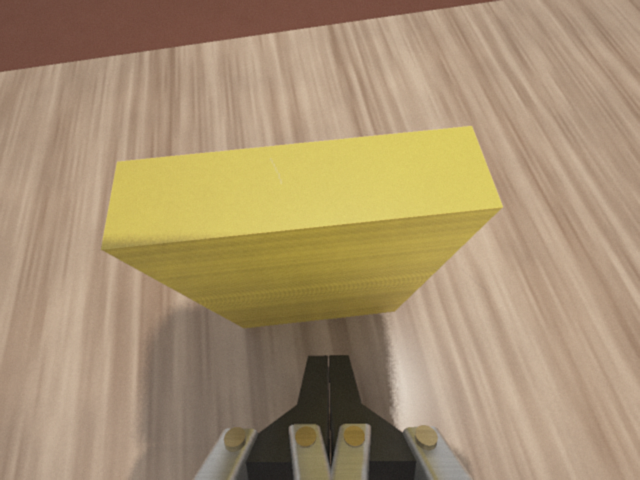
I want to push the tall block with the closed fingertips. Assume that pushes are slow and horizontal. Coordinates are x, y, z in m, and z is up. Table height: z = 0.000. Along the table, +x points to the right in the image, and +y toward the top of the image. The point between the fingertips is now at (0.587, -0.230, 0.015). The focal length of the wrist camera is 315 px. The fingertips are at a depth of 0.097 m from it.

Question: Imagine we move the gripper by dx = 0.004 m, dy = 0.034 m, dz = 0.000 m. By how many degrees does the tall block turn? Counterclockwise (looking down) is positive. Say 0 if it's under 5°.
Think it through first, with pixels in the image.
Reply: The push goes from (328, 384) to (340, 278).
In the image, it goes mostly up.
The center of mass is at (312, 267). Projected to the push's height, it's at (316, 291).
The push's line passes right of the center of mass.
Pushing up, right of the center of mass, turns it counterclockwise.
Answer: 27
